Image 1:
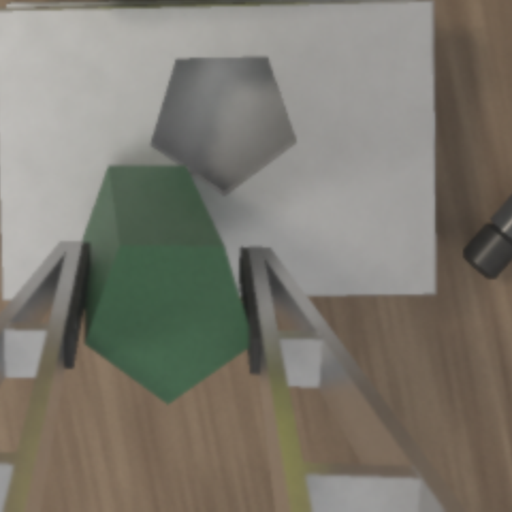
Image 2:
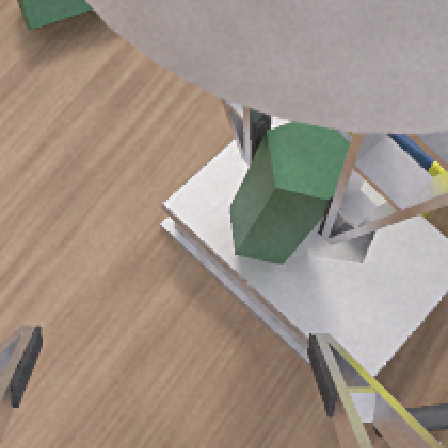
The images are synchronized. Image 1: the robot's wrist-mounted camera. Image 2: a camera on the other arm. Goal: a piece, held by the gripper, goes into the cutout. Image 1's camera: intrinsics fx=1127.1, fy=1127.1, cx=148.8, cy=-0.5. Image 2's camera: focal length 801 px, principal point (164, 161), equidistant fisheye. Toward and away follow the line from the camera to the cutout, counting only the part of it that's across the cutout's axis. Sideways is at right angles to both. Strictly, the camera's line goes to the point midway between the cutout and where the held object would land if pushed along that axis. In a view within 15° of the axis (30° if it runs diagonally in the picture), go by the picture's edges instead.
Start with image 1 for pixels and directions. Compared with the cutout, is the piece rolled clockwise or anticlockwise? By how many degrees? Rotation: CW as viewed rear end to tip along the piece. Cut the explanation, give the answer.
3° clockwise
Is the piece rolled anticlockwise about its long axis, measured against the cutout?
no
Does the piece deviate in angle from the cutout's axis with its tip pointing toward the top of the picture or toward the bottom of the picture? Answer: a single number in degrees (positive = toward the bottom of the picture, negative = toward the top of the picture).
0
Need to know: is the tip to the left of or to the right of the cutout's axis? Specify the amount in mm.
13 mm left
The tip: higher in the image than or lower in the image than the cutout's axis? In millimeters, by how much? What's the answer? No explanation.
17 mm lower
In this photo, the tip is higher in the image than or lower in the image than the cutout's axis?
lower
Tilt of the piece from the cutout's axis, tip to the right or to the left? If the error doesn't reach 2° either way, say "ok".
left
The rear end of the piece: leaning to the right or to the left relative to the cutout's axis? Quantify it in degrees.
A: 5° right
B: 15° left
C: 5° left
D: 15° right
A
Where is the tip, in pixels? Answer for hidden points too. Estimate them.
(145, 218)
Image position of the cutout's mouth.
(223, 120)
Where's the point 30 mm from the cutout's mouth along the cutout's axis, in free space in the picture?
(230, 153)
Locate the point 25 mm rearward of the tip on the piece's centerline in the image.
(155, 258)
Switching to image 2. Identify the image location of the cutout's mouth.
(338, 223)
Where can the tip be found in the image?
(264, 228)
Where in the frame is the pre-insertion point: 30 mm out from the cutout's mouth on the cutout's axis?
(364, 178)
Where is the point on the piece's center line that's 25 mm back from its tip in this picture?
(284, 197)
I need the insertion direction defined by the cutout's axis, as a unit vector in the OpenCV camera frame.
[-0.02, 0.45, 0.89]
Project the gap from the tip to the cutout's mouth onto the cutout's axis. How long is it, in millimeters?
1 mm
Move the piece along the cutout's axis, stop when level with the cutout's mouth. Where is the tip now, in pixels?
(264, 230)
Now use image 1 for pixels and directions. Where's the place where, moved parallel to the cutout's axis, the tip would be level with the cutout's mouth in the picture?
(146, 216)
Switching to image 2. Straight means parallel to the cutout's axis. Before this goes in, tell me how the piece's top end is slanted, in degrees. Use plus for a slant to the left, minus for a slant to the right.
-5°
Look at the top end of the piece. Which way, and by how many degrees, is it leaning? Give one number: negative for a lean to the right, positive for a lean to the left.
-5°
